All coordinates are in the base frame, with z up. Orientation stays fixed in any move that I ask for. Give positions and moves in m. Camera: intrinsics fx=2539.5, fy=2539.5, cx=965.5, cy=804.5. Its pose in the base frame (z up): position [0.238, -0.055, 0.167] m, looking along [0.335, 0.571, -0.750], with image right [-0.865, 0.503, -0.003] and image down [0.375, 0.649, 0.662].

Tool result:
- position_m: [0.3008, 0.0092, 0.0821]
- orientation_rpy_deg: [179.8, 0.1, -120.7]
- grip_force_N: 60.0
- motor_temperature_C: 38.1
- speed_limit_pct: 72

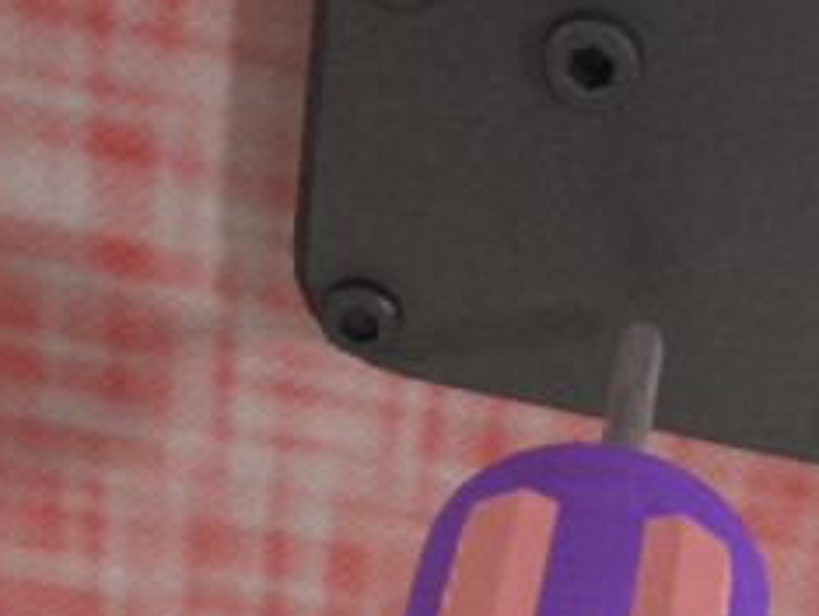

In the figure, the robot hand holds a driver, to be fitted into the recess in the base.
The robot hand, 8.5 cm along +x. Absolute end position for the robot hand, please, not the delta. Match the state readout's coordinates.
[0.3858, 0.0092, 0.0821]
